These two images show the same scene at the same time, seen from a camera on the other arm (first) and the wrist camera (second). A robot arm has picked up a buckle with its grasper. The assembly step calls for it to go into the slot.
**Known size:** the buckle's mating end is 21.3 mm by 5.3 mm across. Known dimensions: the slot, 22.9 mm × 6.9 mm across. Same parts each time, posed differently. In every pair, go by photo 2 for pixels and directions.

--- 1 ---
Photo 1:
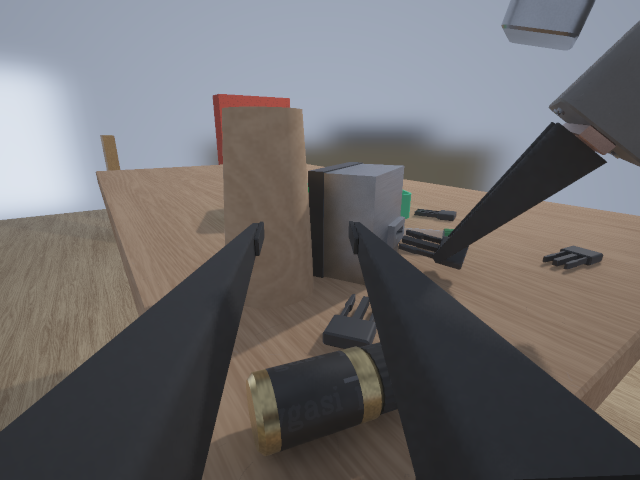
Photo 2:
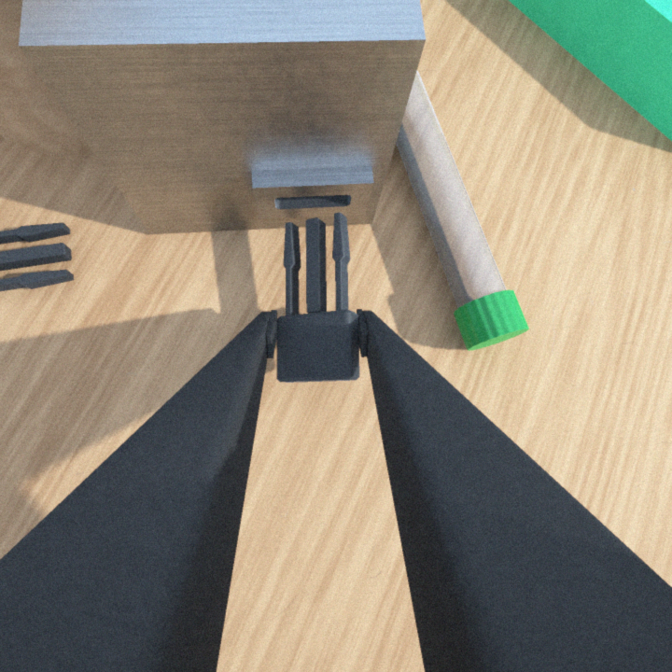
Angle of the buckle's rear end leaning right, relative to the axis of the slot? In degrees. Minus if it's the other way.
-4
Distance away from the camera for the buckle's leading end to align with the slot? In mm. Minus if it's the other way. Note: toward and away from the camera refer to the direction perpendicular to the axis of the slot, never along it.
-5.7
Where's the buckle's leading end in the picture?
(315, 220)
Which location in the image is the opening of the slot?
(313, 202)
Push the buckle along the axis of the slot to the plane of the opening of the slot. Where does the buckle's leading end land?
(315, 211)
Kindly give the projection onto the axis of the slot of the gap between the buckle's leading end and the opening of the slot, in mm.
3.1 mm

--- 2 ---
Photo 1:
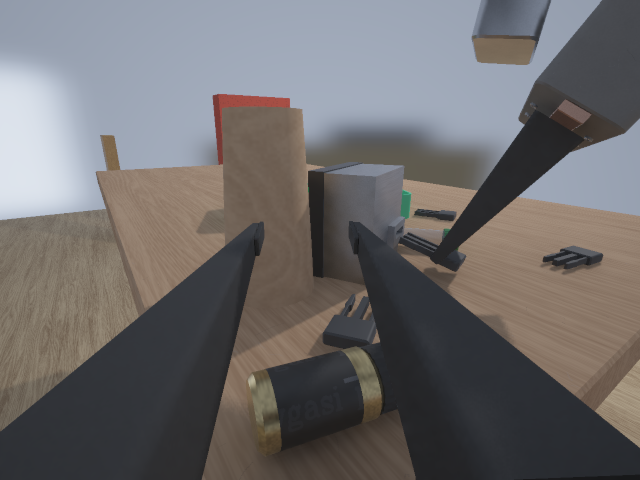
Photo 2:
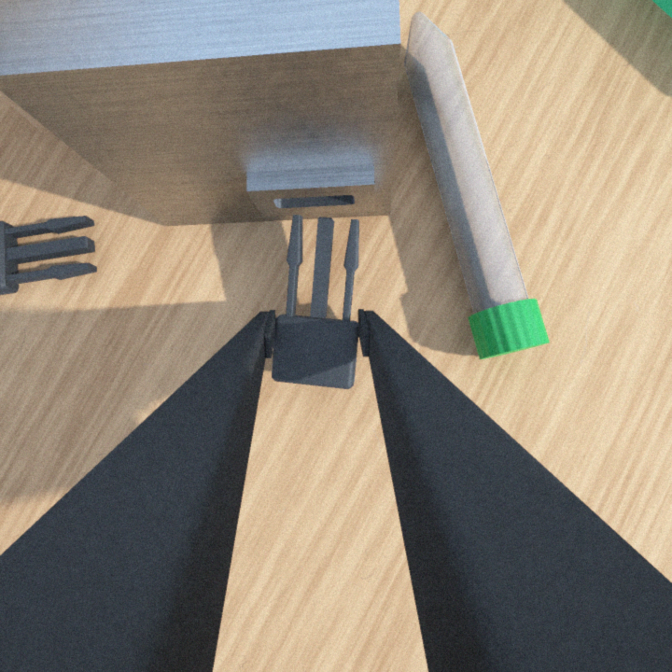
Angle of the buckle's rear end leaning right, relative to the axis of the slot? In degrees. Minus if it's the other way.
-5
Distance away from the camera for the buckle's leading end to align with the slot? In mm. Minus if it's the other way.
-4.3
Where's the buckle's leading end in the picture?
(326, 218)
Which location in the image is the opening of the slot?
(314, 201)
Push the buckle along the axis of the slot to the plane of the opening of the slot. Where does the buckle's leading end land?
(326, 207)
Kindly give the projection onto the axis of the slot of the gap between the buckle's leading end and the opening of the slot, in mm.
3.2 mm

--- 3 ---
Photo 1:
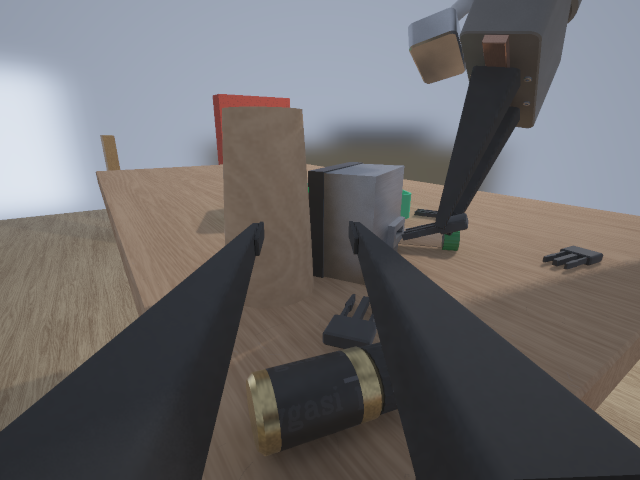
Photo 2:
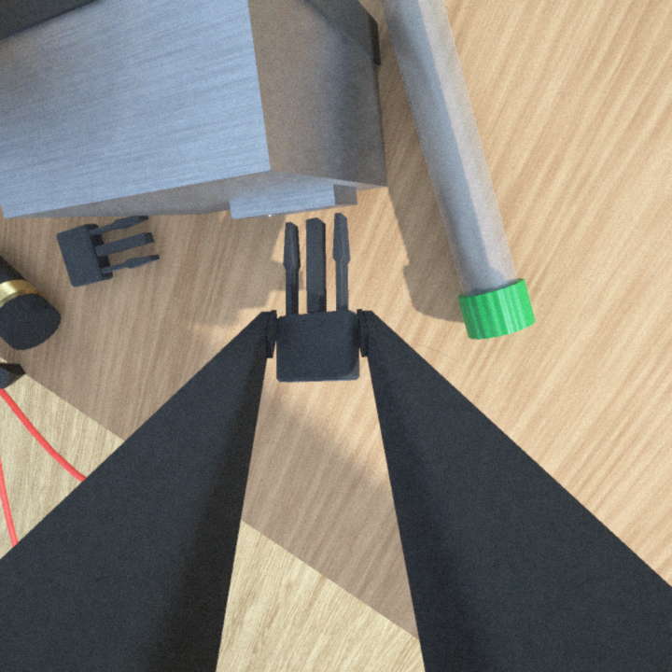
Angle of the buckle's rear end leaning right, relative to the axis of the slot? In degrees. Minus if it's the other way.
-6
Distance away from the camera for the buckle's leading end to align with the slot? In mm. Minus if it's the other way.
-0.6
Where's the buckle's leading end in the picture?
(315, 220)
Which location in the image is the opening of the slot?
(295, 211)
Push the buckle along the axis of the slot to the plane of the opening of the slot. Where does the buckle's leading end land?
(314, 209)
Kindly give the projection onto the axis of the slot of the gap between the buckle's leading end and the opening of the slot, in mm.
3.2 mm

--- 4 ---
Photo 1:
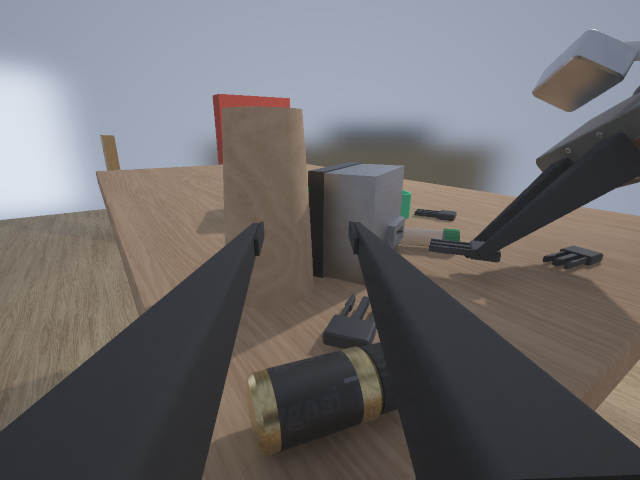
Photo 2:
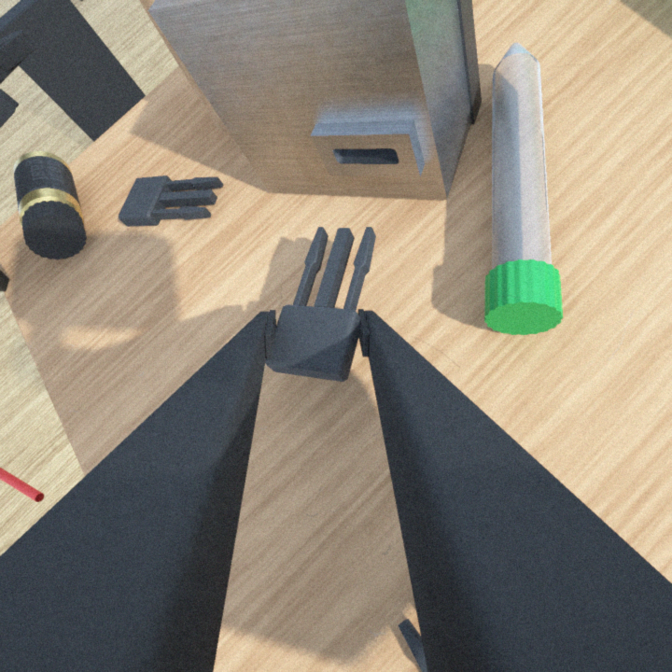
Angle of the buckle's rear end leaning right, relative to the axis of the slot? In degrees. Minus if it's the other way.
+4
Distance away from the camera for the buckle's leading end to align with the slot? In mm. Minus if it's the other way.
-6.1
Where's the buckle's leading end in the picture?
(346, 231)
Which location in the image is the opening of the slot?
(365, 156)
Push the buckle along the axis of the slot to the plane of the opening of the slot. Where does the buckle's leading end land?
(370, 171)
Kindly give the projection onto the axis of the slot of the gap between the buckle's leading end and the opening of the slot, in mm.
25.4 mm

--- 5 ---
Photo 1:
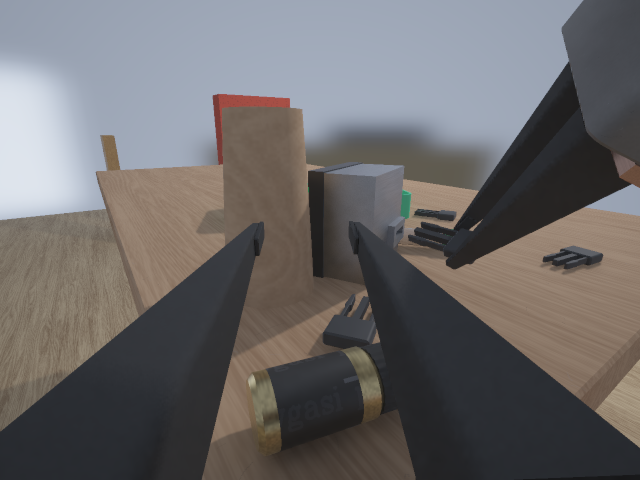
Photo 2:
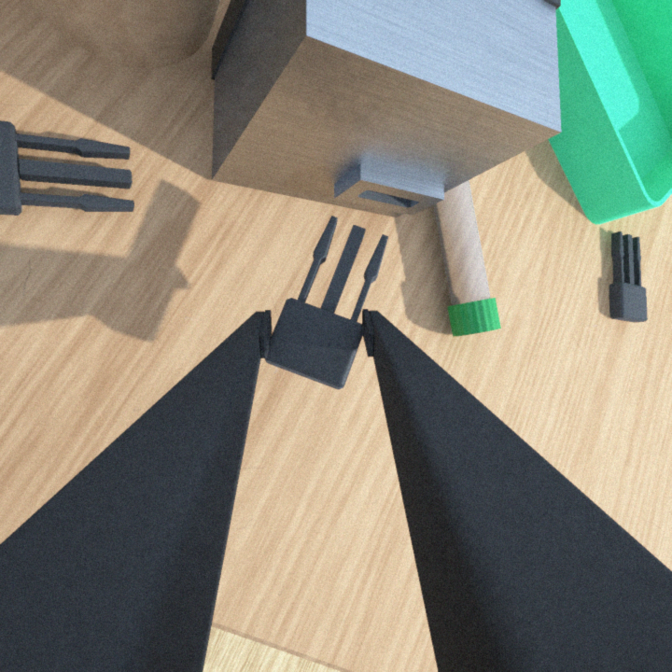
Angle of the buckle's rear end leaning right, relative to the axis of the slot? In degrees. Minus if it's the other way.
-19
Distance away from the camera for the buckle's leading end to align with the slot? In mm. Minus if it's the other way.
+15.8
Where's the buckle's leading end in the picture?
(359, 229)
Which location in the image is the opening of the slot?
(389, 199)
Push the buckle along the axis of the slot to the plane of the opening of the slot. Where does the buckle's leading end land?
(359, 181)
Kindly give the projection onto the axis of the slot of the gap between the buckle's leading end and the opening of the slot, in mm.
15.9 mm

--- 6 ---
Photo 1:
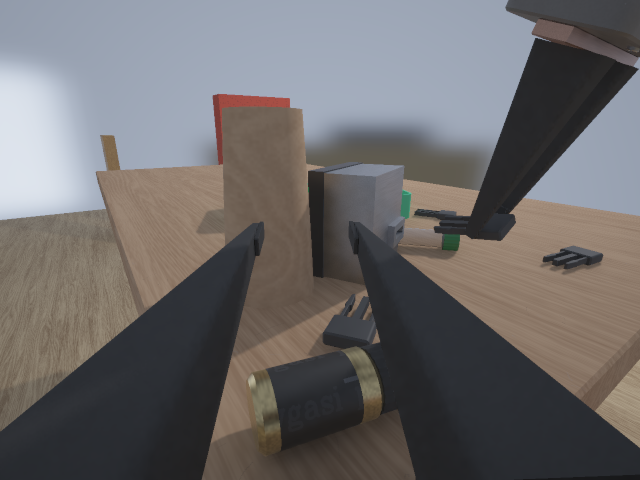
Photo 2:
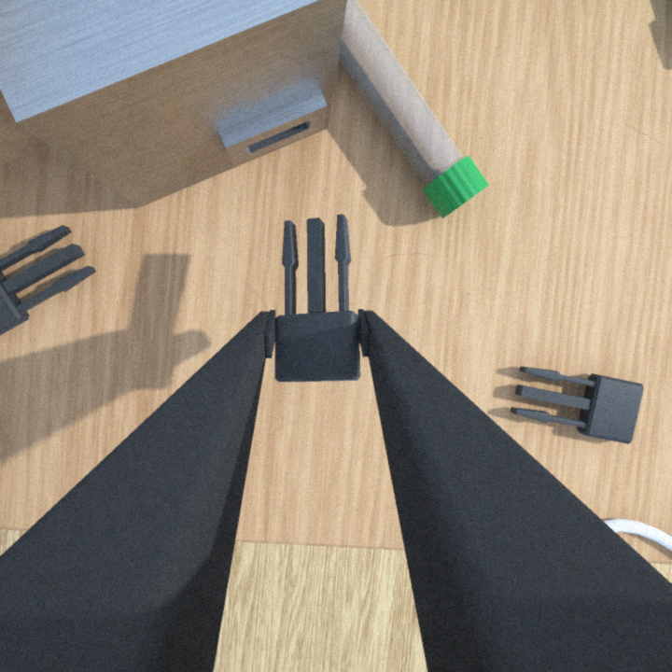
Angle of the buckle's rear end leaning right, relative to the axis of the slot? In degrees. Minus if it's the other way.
-22
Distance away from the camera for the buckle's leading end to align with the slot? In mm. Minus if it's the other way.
+11.2
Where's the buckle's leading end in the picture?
(315, 220)
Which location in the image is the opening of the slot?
(278, 137)
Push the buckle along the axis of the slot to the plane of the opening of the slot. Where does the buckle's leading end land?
(274, 125)
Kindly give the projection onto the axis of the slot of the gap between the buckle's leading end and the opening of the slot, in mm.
31.7 mm
